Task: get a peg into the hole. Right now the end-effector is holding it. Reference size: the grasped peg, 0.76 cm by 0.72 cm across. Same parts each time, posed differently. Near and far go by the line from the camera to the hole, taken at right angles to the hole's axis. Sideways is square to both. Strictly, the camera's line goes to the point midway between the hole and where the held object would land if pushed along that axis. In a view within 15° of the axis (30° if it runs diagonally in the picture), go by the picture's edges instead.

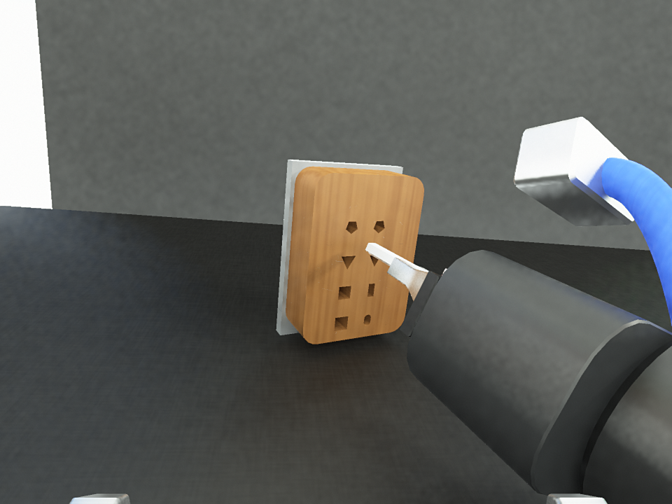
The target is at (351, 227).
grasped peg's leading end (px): (370, 248)
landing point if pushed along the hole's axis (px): (361, 242)
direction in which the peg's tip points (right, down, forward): [-0.43, -0.29, 0.85]

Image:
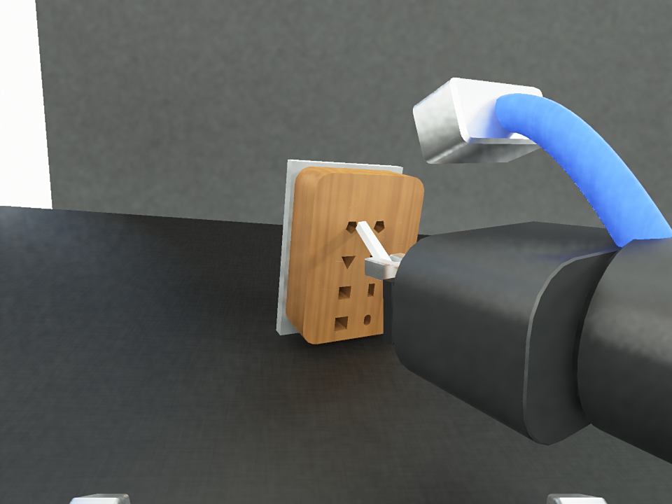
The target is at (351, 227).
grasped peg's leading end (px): (361, 226)
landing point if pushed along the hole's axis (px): (359, 225)
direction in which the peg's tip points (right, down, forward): [-0.29, -0.56, 0.77]

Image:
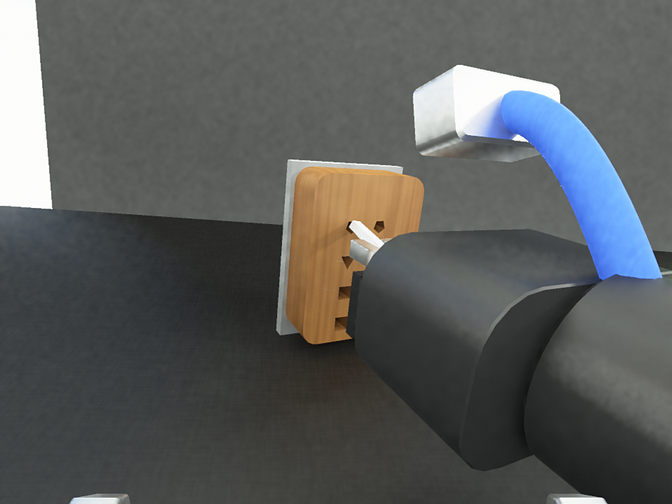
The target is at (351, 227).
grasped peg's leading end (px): (355, 226)
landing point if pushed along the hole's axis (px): (353, 225)
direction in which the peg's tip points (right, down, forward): [-0.23, -0.31, 0.92]

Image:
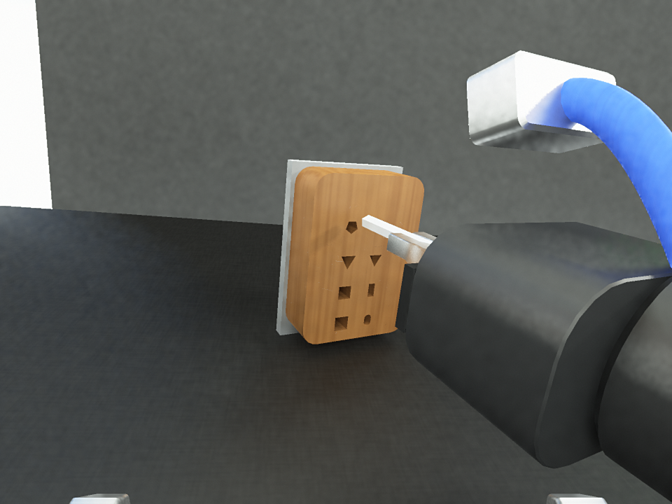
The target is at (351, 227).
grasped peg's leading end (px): (366, 221)
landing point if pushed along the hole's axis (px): (357, 217)
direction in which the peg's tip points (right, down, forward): [-0.46, -0.29, 0.84]

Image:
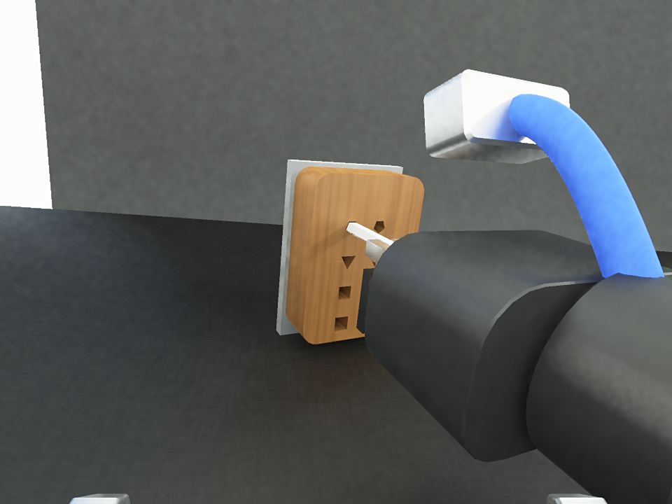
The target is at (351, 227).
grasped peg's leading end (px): (352, 227)
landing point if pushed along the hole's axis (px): (351, 227)
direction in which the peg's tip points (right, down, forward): [-0.42, -0.29, 0.86]

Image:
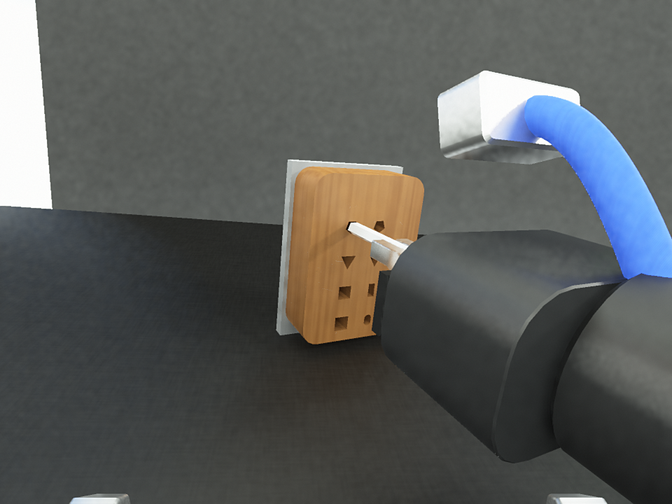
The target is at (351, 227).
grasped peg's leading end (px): (353, 227)
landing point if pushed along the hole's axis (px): (351, 227)
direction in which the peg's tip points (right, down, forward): [-0.46, -0.29, 0.84]

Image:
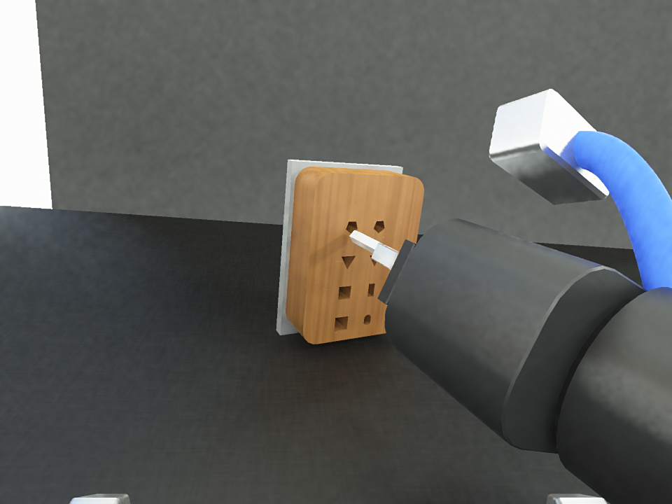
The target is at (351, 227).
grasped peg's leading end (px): (355, 236)
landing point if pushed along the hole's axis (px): (351, 234)
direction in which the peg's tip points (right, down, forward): [-0.46, -0.29, 0.84]

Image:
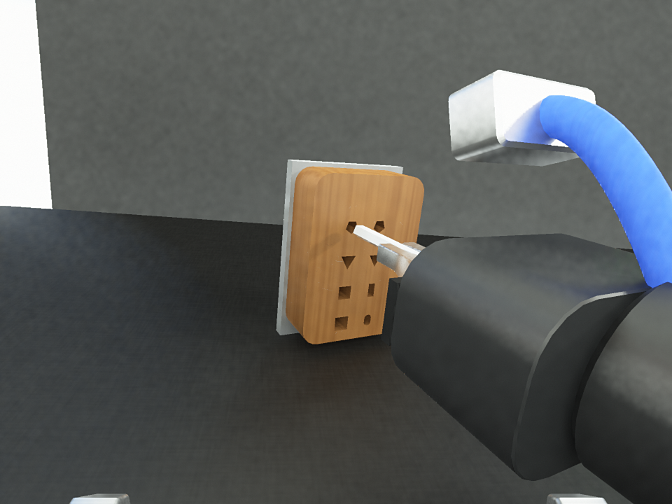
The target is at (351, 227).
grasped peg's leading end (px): (358, 230)
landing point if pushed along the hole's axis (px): (351, 227)
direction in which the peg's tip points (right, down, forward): [-0.46, -0.29, 0.84]
